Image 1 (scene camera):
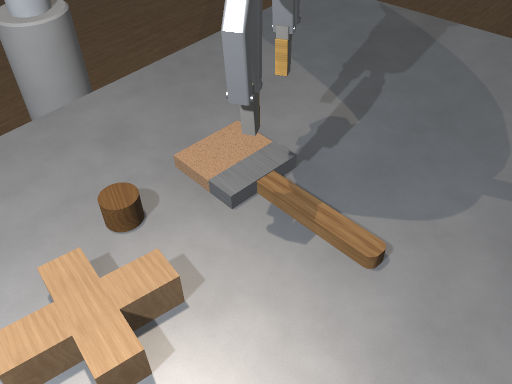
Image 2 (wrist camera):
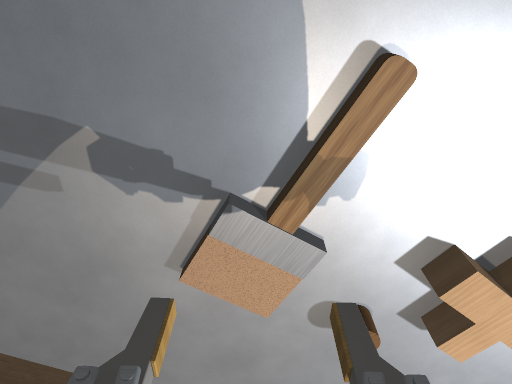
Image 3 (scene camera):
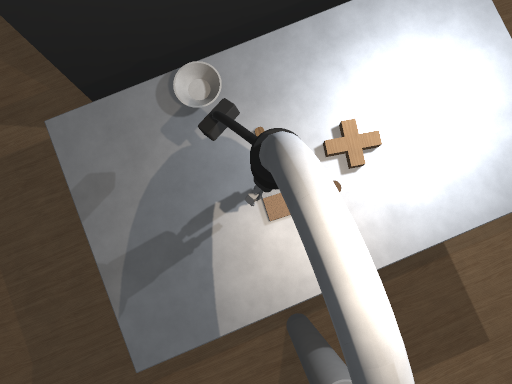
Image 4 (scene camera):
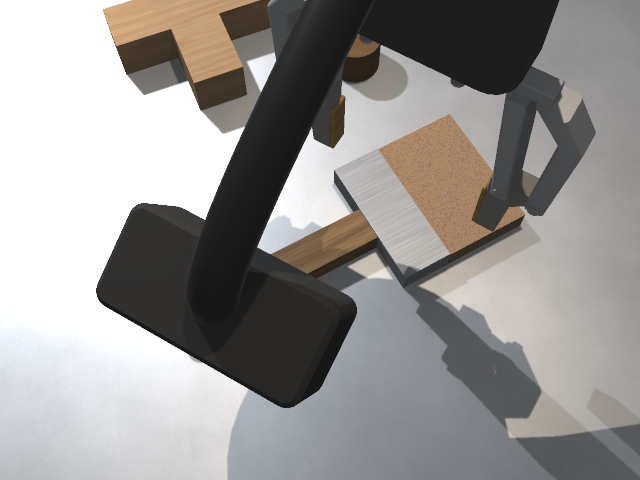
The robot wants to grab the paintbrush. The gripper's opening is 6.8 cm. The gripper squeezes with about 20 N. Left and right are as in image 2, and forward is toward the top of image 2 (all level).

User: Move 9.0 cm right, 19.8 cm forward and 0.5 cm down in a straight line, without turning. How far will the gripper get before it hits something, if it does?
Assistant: All the way
